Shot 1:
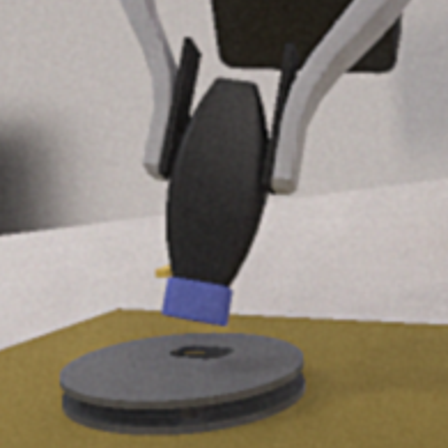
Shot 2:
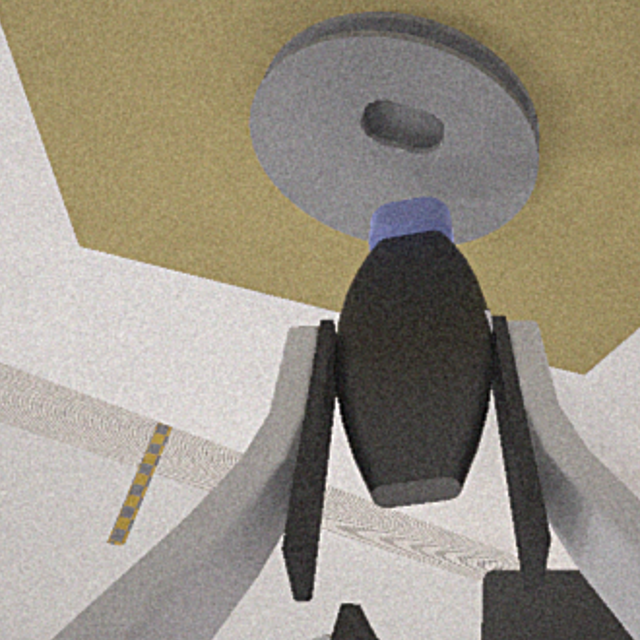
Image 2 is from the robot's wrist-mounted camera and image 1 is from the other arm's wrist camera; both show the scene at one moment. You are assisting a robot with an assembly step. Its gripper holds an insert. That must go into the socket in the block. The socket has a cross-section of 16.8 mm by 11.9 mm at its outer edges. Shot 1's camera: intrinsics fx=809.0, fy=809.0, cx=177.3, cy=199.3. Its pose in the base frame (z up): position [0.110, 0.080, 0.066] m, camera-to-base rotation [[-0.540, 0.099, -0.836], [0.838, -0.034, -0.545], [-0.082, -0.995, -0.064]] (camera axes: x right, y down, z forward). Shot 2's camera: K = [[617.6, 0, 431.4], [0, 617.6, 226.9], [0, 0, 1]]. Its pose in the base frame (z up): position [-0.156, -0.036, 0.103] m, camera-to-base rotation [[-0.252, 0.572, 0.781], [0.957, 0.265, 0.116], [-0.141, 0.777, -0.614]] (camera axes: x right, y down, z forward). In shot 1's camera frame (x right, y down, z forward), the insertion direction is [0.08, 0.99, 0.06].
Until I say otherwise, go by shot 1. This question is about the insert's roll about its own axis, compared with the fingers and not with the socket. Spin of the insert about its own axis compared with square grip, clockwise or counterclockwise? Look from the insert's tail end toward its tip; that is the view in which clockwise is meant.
counterclockwise
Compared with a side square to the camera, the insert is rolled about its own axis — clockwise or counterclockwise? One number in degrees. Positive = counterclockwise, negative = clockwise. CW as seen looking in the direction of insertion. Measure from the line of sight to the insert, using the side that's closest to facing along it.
-5.8
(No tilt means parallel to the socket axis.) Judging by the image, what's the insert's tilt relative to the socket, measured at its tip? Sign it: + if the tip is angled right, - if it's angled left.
-15.0°
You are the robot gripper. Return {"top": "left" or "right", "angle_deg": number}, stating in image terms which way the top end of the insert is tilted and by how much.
{"top": "right", "angle_deg": 15.0}
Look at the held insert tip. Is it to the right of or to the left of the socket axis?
left
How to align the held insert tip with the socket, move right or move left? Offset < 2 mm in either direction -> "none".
none
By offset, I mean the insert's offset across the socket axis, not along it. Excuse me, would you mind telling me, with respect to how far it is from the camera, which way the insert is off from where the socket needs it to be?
Too near the camera
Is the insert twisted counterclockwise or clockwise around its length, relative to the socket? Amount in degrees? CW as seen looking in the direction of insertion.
counterclockwise, 25.5°
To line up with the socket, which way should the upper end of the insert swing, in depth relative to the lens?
Toward the lens
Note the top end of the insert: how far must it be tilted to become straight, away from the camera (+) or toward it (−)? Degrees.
-15.0°
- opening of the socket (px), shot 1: [201, 351]
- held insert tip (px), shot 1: [194, 320]
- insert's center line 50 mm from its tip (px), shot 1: [228, 126]
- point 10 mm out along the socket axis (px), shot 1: [198, 314]
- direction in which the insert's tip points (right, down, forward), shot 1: [-0.18, 0.97, -0.19]
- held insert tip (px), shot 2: [411, 222]
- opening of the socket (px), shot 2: [402, 128]
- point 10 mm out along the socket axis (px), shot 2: [393, 164]
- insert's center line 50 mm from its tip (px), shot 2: [414, 415]
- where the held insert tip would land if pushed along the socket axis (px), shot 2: [420, 180]
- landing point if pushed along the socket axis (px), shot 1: [197, 367]
